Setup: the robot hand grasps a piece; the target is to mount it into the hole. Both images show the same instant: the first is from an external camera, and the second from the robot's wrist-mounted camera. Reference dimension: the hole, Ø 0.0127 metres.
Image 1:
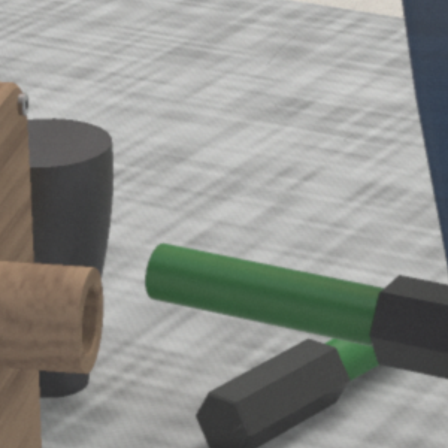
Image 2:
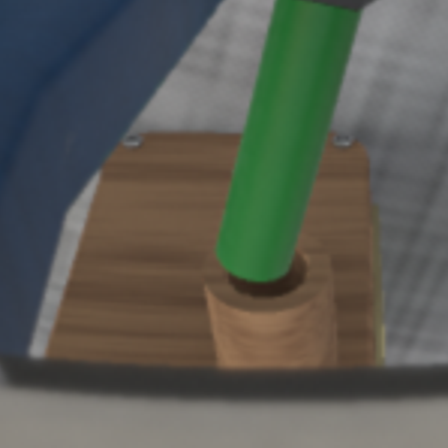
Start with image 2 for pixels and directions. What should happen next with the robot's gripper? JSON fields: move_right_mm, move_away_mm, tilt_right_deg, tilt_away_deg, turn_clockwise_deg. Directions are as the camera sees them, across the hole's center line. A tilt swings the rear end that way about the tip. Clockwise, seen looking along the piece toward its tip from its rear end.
{"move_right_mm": 1.7, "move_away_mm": 10.9, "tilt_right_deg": -16, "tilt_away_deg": 2, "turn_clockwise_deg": 0}
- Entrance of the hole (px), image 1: (90, 320)
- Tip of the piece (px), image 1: (158, 271)
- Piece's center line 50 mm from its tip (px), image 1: (405, 322)
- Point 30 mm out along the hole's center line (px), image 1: (246, 331)
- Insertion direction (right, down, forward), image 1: [-0.98, -0.06, 0.21]
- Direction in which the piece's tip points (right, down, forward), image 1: [-0.88, -0.16, 0.44]
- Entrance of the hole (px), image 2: (266, 268)
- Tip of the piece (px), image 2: (253, 254)
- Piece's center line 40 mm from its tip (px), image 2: (314, 22)
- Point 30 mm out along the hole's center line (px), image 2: (249, 117)
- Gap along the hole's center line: 13.4 mm
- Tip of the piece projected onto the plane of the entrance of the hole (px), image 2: (261, 318)
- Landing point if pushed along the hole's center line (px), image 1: (89, 266)
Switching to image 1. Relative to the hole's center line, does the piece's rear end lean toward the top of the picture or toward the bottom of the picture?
Down
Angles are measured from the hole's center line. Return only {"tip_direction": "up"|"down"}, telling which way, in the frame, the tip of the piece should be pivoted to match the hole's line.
{"tip_direction": "down"}
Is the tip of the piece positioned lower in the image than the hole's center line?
No
